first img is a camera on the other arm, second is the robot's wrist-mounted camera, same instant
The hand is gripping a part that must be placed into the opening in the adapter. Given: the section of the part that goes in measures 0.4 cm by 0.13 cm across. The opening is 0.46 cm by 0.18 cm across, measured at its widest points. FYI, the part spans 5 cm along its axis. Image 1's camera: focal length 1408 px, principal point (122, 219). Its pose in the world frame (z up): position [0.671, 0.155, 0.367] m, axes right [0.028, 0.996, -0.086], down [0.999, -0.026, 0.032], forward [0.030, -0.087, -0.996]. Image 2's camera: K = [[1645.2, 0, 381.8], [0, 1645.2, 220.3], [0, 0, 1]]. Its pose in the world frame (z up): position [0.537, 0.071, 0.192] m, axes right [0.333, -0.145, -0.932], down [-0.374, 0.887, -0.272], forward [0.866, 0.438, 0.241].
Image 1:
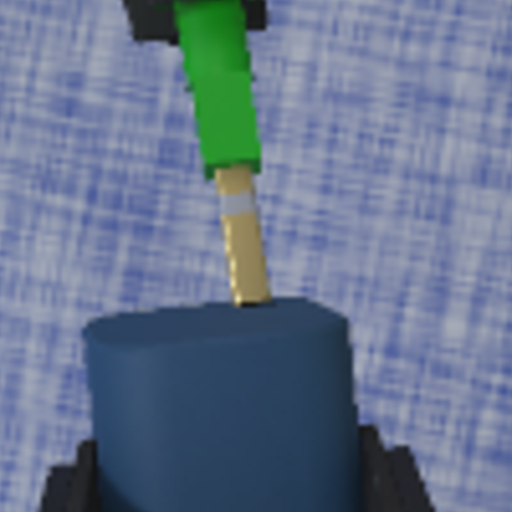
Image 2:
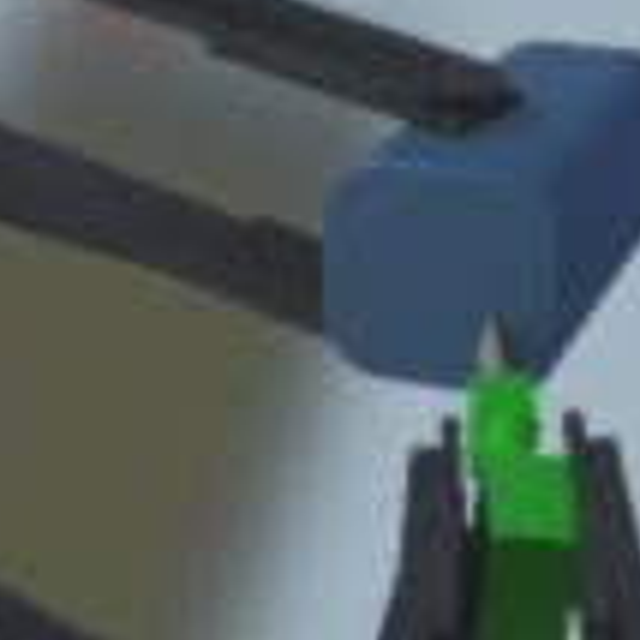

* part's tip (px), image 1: (252, 303)
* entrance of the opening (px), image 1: (256, 304)
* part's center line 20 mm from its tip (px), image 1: (226, 124)
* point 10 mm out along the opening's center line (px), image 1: (247, 210)
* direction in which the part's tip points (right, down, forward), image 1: [0.11, 0.95, -0.29]
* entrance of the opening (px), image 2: (498, 344)
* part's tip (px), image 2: (489, 339)
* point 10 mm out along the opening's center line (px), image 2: (468, 382)
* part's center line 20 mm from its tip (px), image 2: (501, 426)
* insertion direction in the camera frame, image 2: [0.36, -0.31, 0.88]
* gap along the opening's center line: 0.4 mm
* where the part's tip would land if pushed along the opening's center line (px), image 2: (490, 338)
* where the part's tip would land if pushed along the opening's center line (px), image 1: (252, 306)
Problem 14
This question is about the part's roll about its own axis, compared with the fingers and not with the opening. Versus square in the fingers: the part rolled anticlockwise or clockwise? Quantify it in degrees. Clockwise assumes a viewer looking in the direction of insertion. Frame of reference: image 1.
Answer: Can't tell exactly from this view: probably between 40.0° clockwise and 3.0° clockwise. I'd look again from closer, or from another side.
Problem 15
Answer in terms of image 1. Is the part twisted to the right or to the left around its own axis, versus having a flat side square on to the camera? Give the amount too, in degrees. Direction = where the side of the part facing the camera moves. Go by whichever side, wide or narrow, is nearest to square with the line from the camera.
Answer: Hard to tell from this view: probably between 4.0° left and 57.0° right. I'd look again from closer, or from another side.
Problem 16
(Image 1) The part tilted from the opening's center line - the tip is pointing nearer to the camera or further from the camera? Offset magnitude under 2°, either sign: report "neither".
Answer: nearer
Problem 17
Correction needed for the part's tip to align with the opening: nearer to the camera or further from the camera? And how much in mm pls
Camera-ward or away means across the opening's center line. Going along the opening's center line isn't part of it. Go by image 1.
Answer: further, 1.0 mm
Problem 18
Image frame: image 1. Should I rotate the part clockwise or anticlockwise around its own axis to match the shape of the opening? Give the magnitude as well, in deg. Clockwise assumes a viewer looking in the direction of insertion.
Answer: Unclear from this view: somewhere between 4.0° clockwise and 33.0° anticlockwise. I'd look again from closer, or from another side.
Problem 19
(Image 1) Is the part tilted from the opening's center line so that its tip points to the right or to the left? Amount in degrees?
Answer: right, 3.1°
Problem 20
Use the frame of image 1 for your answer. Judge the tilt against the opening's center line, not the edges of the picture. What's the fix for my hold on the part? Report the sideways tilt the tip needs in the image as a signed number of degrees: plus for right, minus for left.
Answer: -3.1°
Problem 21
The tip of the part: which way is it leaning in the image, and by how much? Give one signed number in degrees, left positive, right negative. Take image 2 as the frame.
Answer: 20.7°
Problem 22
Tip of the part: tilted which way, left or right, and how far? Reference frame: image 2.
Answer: 20.7° to the left
